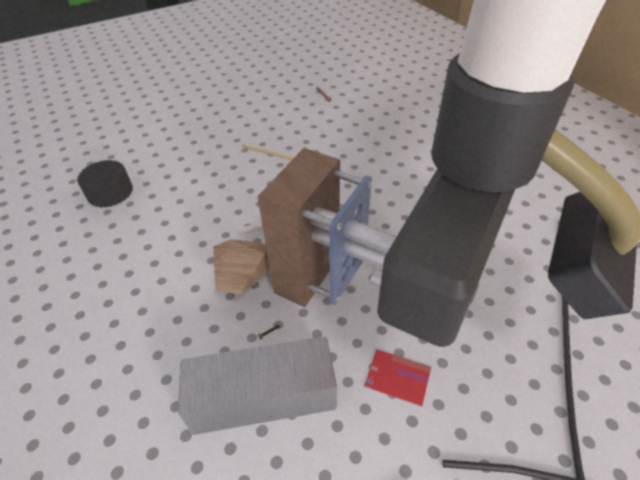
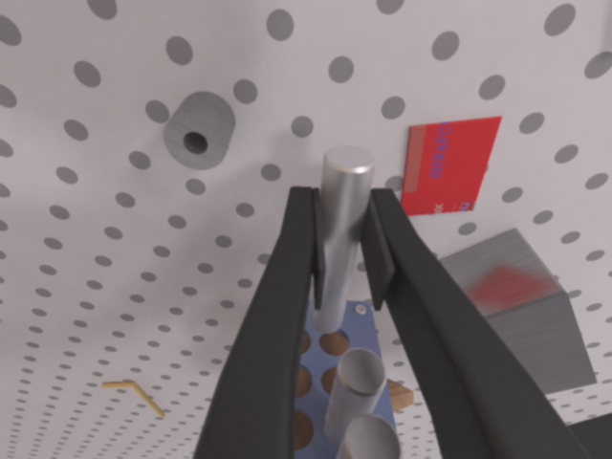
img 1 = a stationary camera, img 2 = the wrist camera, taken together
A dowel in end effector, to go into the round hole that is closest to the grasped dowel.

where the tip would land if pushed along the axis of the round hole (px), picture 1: (349, 266)
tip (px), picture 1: (372, 276)
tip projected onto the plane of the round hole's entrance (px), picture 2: (321, 344)
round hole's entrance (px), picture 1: (345, 273)
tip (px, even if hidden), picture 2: (325, 319)
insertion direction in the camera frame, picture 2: [-0.03, 0.76, 0.65]
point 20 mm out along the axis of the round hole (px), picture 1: (370, 283)
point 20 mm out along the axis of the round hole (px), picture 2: (339, 313)
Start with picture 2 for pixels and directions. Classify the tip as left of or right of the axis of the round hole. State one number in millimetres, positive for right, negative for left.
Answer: -5
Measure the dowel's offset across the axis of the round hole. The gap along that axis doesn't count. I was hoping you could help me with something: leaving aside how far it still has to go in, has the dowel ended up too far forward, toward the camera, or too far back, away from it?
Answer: forward
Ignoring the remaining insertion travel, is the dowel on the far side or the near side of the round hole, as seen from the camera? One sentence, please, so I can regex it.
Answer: It is on the near side.
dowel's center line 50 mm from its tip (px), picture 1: (439, 303)
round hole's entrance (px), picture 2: (334, 341)
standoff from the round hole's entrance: 19 mm
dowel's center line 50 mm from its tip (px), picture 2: (340, 217)
